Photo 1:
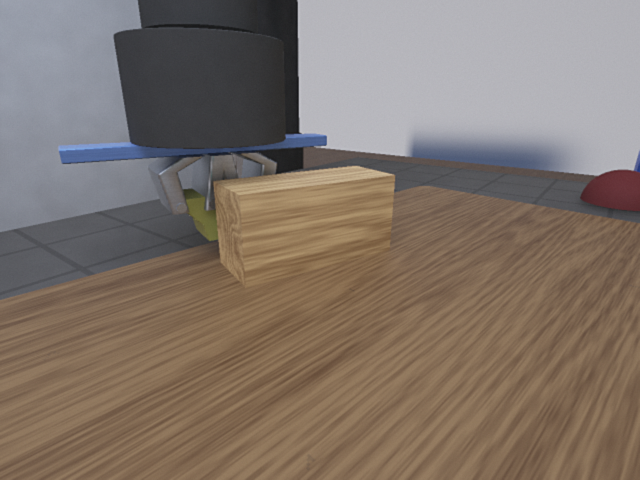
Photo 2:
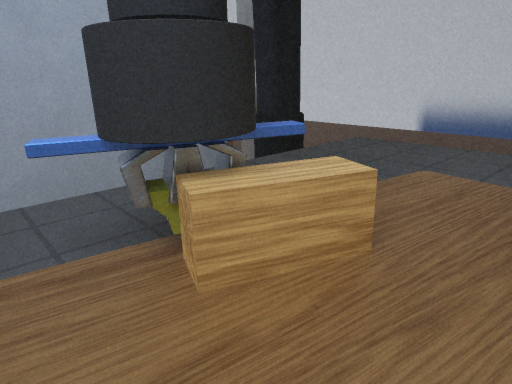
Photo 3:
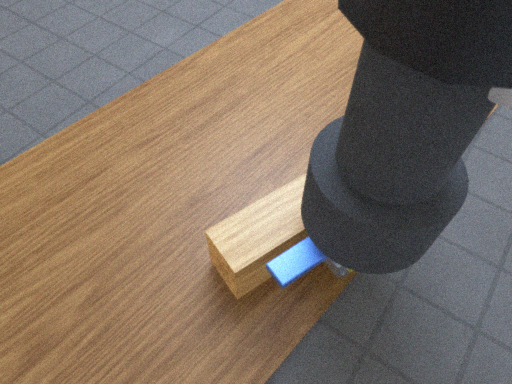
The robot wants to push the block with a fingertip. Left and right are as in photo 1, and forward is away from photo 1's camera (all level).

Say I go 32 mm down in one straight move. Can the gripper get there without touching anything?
No.
